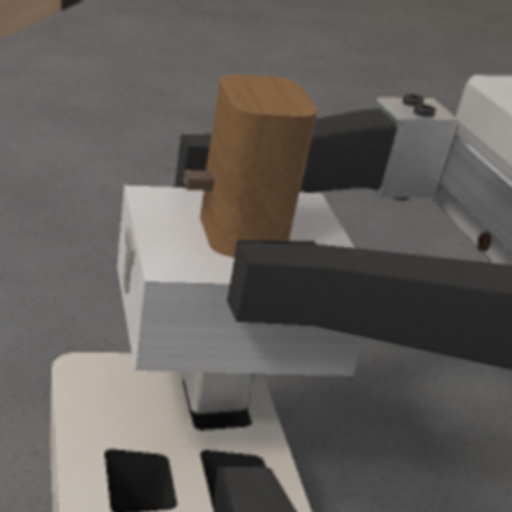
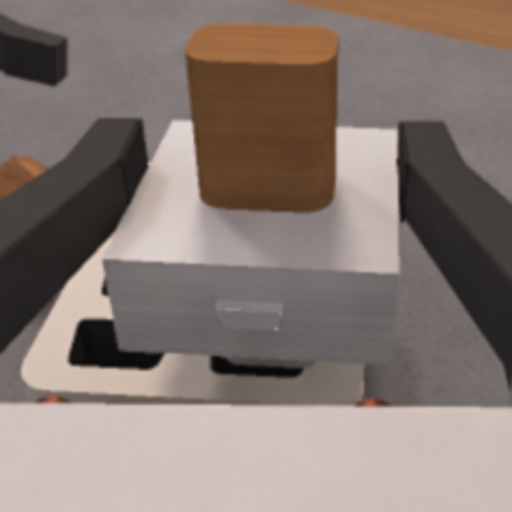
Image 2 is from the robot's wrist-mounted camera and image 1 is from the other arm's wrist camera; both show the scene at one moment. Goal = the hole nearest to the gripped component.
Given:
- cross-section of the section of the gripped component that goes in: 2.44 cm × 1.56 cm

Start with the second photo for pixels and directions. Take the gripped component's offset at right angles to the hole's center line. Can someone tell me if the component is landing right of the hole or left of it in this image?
It's landing right of it.
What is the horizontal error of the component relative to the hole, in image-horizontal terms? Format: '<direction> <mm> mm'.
right 3.6 mm
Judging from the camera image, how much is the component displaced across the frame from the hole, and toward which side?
3.6 mm toward the right
